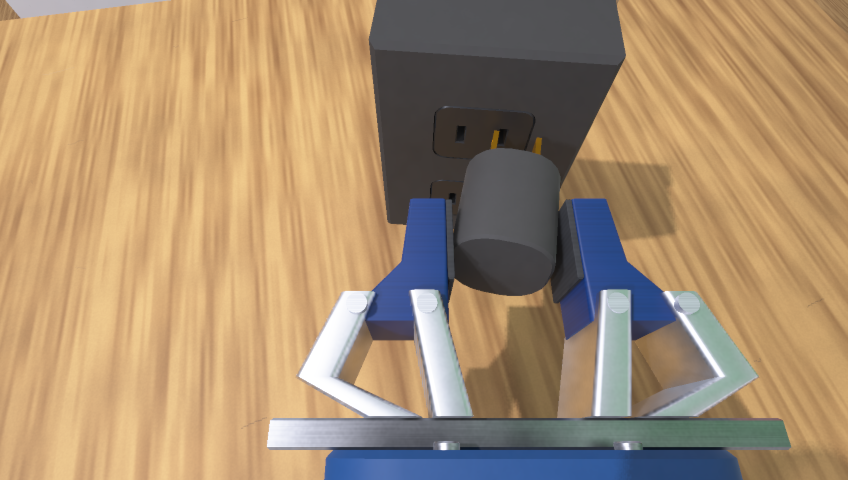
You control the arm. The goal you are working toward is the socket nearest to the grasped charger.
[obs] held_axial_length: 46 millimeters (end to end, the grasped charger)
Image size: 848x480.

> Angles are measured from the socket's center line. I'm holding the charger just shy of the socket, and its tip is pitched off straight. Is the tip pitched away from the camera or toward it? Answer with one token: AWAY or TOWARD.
AWAY

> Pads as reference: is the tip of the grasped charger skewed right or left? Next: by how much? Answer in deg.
right, 12°

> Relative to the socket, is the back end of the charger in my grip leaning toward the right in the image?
No

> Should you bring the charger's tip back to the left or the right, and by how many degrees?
The left, 6°

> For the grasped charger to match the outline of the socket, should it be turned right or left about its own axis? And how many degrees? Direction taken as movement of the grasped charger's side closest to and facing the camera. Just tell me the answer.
0°

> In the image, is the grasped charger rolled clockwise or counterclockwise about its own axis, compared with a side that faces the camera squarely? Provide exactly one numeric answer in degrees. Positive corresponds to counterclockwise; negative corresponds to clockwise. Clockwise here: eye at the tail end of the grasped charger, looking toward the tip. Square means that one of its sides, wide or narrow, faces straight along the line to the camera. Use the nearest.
-6
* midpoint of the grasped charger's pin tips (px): (515,140)
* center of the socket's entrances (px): (481,136)
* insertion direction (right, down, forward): [0.09, -0.87, 0.48]
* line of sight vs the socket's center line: 49°
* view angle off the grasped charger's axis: 44°
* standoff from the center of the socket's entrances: 2 mm
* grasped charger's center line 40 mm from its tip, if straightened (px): (517,259)
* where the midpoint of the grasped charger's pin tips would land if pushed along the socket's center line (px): (515,135)
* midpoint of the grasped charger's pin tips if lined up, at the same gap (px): (481,141)
